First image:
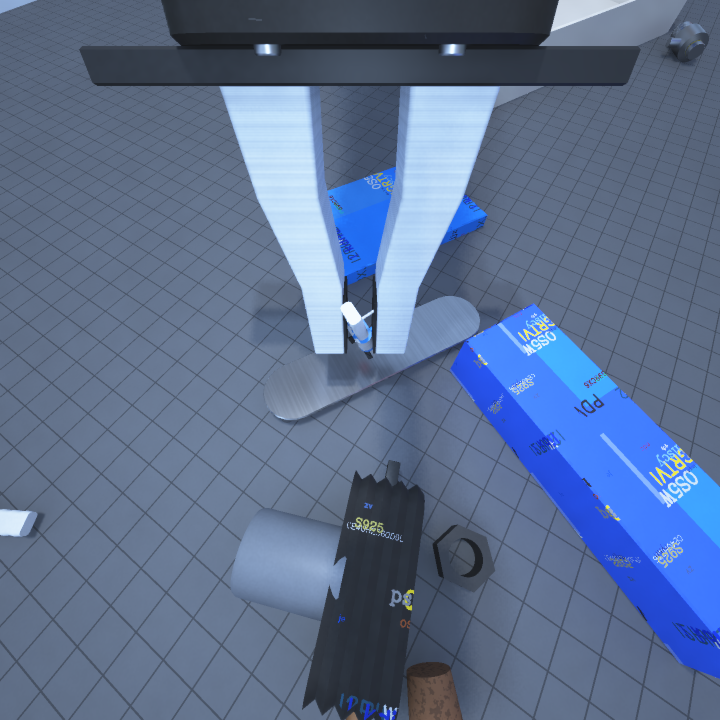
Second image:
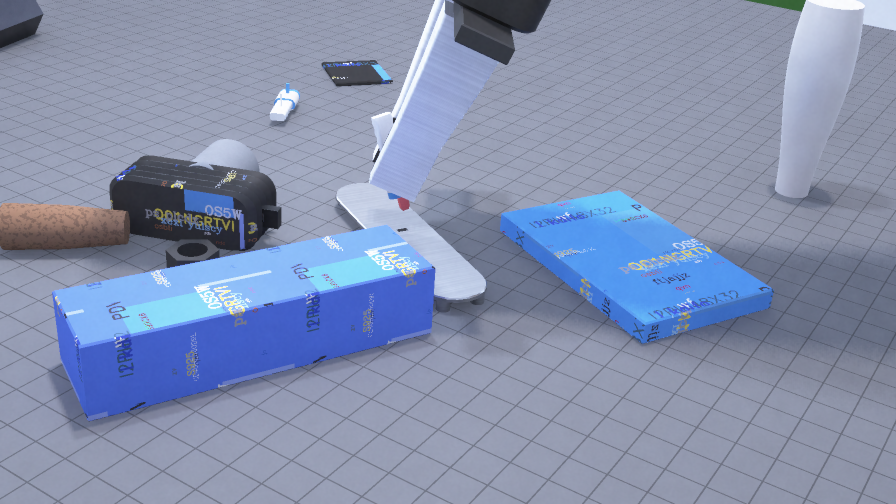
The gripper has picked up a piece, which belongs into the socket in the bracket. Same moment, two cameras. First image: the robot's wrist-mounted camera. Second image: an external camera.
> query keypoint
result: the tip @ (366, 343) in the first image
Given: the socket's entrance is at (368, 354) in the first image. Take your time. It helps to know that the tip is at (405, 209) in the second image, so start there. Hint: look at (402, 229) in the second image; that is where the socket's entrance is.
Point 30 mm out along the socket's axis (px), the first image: (370, 312)
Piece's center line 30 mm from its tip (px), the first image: (354, 320)
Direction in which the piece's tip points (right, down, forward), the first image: [0.14, 0.19, 0.97]
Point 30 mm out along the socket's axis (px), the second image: (405, 156)
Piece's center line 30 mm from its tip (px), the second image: (385, 133)
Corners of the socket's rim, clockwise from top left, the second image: (396, 229), (406, 227), (408, 230), (398, 232)
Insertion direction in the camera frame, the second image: [-0.06, 0.88, 0.47]
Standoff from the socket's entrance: 8.0 mm
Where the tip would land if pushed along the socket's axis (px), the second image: (404, 228)
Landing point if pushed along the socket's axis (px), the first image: (365, 352)
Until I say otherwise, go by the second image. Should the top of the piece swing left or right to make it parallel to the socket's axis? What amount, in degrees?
Right, 17 deg
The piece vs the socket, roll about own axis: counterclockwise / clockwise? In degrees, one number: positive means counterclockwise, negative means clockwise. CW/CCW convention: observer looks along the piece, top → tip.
4
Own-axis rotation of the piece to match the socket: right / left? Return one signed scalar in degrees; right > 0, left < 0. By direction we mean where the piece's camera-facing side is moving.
-4
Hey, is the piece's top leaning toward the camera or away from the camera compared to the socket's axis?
Away
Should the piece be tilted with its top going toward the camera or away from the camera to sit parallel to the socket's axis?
Toward
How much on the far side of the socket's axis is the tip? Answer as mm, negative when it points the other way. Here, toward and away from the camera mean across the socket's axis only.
1.2
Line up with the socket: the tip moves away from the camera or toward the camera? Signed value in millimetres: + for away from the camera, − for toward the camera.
-1.2
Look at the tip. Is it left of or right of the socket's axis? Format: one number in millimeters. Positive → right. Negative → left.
0.8
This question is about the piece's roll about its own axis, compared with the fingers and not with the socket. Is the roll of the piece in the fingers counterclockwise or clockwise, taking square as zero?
Counterclockwise
